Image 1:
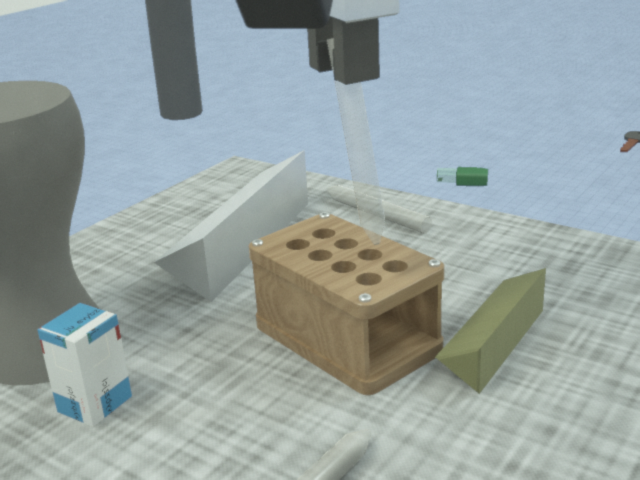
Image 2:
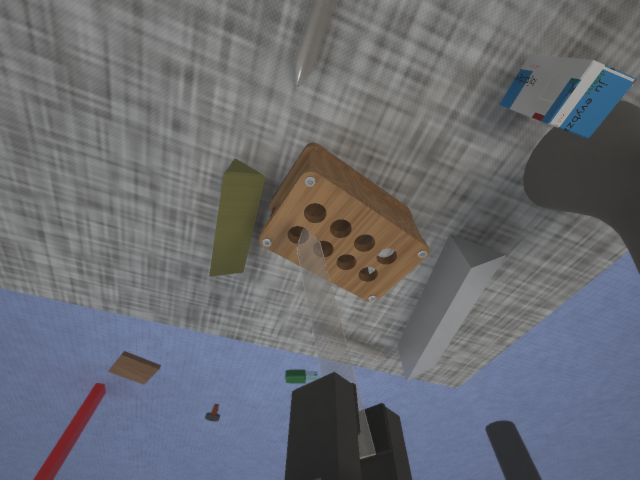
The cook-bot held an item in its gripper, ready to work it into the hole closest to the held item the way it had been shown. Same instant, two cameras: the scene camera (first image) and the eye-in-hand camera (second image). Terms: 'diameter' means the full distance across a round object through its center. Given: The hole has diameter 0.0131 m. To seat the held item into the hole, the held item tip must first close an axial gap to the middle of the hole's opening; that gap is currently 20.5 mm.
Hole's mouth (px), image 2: (315, 213)
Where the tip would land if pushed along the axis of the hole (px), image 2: (306, 211)
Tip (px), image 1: (376, 244)
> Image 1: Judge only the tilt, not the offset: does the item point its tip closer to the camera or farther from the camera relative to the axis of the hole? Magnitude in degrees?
Closer, 16 degrees
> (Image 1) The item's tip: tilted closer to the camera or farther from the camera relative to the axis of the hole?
Closer
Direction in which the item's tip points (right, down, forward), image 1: [0.18, 0.97, 0.17]
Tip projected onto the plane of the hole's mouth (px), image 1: (377, 281)
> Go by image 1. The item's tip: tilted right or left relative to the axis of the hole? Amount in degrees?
Right, 8 degrees
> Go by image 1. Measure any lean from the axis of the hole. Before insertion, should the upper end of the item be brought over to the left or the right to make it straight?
right
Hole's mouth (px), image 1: (368, 279)
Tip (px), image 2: (305, 230)
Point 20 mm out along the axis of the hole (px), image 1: (367, 242)
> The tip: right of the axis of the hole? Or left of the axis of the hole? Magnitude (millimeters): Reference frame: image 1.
Right, 4.4 mm
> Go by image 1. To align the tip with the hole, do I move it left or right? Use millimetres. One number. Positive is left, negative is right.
4.4
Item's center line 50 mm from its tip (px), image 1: (358, 141)
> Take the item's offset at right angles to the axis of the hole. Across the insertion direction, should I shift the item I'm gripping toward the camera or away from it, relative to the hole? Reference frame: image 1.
I should shift it away from the camera.
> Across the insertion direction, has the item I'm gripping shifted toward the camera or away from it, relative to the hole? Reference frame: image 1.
It has shifted toward the camera.
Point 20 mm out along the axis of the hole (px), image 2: (314, 232)
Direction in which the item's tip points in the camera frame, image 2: [-0.20, -0.76, 0.62]
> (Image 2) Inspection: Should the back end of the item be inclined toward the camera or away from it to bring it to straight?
The back end should be inclined 13° toward the camera.
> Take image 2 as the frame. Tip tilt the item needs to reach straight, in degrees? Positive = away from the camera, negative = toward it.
+13°
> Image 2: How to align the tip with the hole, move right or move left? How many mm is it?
Right, 5.0 mm
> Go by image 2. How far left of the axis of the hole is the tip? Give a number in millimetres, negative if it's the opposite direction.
5.0
